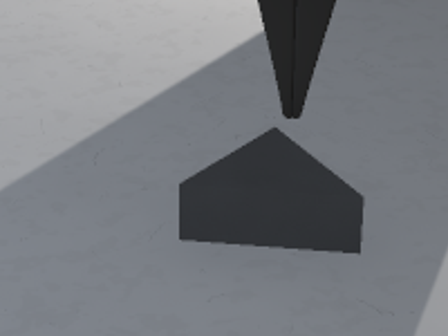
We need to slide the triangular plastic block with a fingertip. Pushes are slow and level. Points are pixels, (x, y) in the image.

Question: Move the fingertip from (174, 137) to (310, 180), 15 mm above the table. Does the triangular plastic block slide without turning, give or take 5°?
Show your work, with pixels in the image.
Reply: In the image, it goes mostly right.
The center of mass is at (271, 195). Projected to the push's height, it's at (271, 187).
The push's line passes above the center of mass.
Pushing right, above the center of mass, turns it clockwise.
Answer: No.
